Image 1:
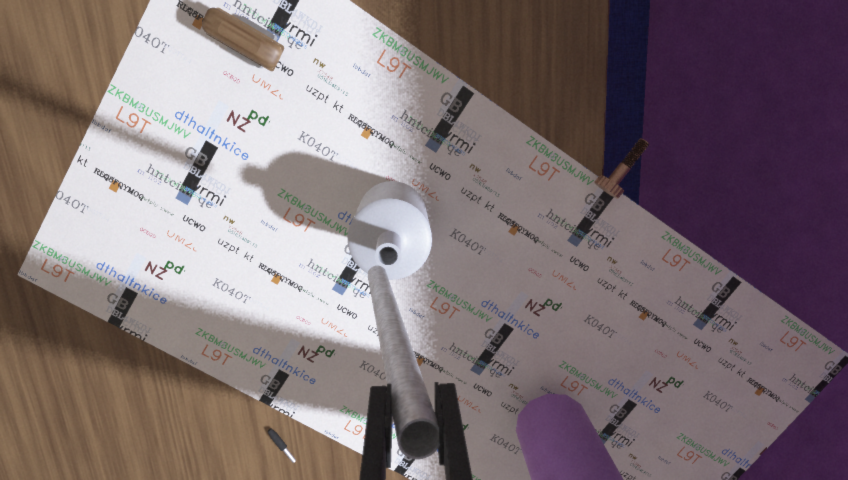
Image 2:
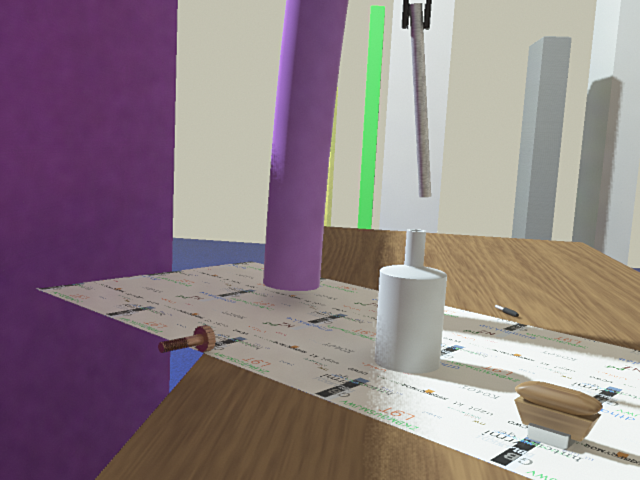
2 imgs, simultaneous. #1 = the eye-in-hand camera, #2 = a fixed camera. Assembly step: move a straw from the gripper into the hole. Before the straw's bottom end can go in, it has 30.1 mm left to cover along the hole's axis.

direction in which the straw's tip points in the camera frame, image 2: [0.08, 0.98, 0.21]
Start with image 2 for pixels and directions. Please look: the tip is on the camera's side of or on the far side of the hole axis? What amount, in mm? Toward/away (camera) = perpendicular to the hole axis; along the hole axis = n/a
far side, 2 mm
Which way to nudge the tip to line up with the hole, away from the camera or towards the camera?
towards
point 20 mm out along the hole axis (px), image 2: (418, 207)
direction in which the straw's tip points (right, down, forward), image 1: [-0.16, -0.18, 0.97]
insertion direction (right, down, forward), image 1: [-0.04, -0.26, 0.96]
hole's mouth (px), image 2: (416, 230)
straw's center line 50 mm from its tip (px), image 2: (422, 139)
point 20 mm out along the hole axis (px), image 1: (387, 266)
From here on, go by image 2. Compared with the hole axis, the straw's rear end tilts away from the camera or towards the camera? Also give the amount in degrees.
towards, 5 degrees
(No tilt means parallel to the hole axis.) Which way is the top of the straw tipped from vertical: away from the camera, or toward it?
toward
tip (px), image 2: (425, 196)
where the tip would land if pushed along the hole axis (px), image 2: (422, 230)
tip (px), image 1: (377, 274)
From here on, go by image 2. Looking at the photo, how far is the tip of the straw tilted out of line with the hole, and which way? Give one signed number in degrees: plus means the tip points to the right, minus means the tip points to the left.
7°
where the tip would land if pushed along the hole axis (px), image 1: (379, 258)
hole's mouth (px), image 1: (388, 255)
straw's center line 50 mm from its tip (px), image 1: (383, 301)
